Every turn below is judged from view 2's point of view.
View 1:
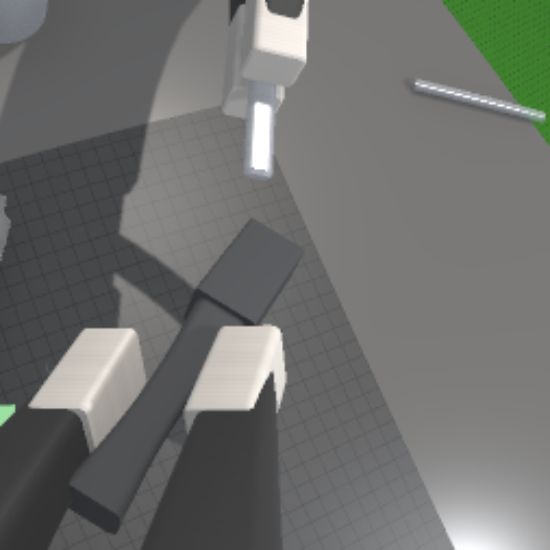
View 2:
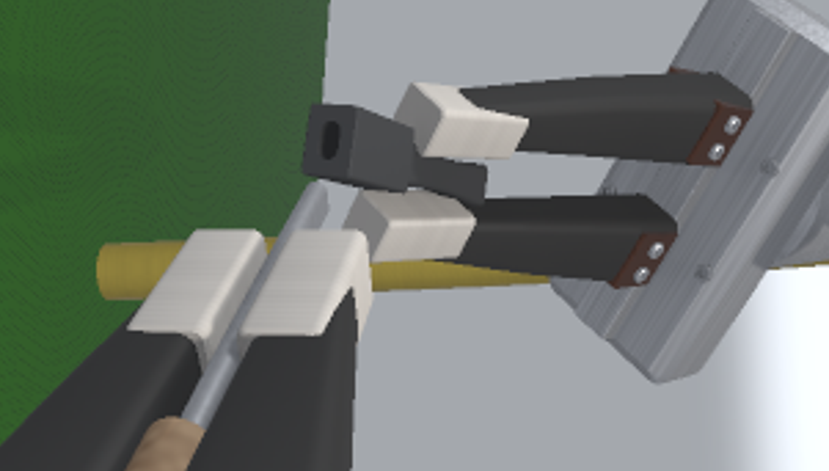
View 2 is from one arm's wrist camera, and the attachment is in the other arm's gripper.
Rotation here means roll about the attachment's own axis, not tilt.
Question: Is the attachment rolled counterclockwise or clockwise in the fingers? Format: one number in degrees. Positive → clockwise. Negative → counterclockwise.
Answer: -29

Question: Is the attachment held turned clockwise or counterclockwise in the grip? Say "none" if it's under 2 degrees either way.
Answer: Counterclockwise
